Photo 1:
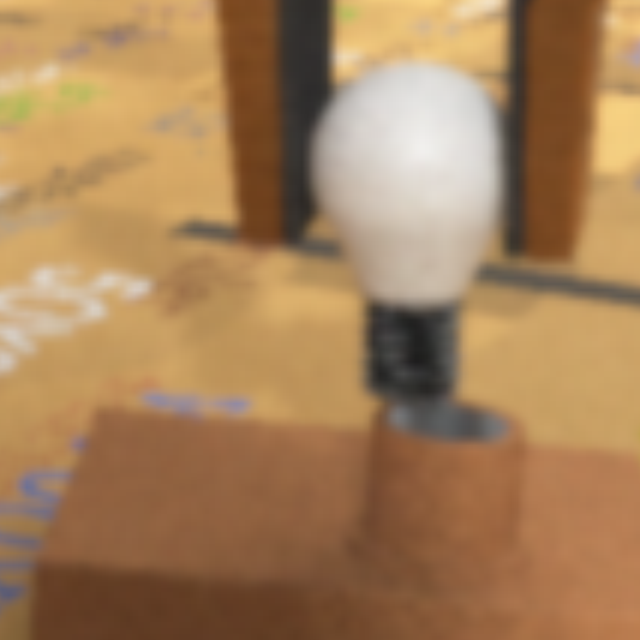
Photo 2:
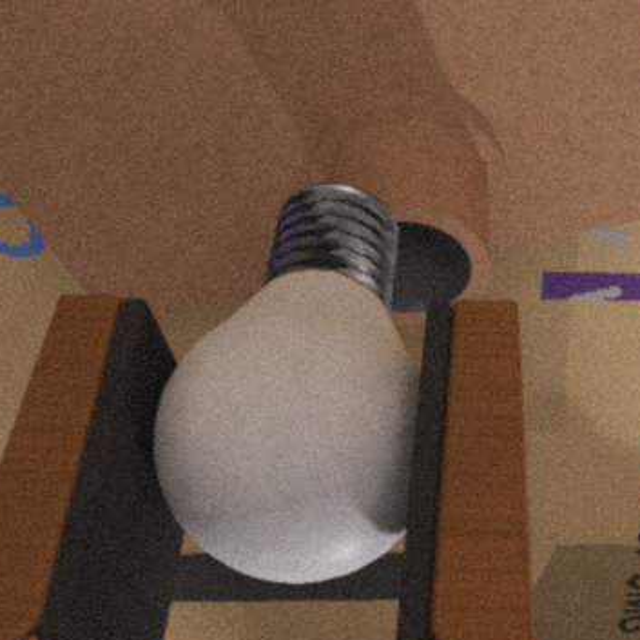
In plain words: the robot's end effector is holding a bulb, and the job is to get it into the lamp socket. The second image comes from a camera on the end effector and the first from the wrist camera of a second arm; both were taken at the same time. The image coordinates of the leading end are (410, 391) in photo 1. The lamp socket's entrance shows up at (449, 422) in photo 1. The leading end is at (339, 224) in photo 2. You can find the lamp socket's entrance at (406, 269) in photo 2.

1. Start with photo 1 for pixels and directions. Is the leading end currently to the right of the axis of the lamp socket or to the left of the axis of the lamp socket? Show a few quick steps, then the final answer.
Leading end at (410, 391), lamp socket at (449, 422)
Gap along the axis ≈ 0.5 mm
Pushed straight in, it lands at (410, 396)
Its miss has a component of 41.6 px to the left
Scale that way ≈ 8.95 px/mm
Offset = 41.6 / 8.95 = 4.6 mm
So: Left
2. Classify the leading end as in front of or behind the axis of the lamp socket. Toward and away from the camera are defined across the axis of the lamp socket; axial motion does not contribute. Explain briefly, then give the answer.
Photo 1: leading end at (410, 391), lamp socket at (449, 422)
Photo 2: leading end at (339, 224), lamp socket at (406, 269)
Let g be the gap along the axis, d the offset away from photo 1's camera, and s the offset to the right in photo 1
s ≈ -4.6 mm
In photo 1 it looks 2.9 mm out along the axis: 0.95 g + 0.32 d = 2.9
In photo 2 it looks -3.9 mm out along the axis: 0.72 g - 0.67 d - 0.19 s = -3.9
Solving: g = 0.5 mm, d = 7.6 mm
So: Behind
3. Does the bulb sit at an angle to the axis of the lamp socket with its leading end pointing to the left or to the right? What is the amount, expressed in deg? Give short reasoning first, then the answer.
Leading end at (410, 391)
30 mm back along its center line: (414, 133)
If it were straight, that would be at (433, 135)
The difference has a component of 18.4 px to the left
At about 8.96 px/mm, that's 18.4 / 8.96 = 2.1 mm
Its back end leans asin(2.1 / 30) = 4° that way, so its leading end points to the right
So: Right, 4°
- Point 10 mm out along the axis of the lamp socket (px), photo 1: (457, 334)
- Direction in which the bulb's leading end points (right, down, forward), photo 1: [0.00, 0.99, 0.15]
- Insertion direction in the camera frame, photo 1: [-0.07, 0.98, 0.17]
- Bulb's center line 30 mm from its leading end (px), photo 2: (293, 479)
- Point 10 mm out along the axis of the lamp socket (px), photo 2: (403, 343)
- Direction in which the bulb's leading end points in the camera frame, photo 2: [0.02, -0.80, 0.59]
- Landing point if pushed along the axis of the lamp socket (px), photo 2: (340, 221)
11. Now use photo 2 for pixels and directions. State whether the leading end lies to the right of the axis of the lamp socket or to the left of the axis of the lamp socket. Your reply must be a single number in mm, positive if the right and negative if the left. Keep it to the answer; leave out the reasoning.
-6.8
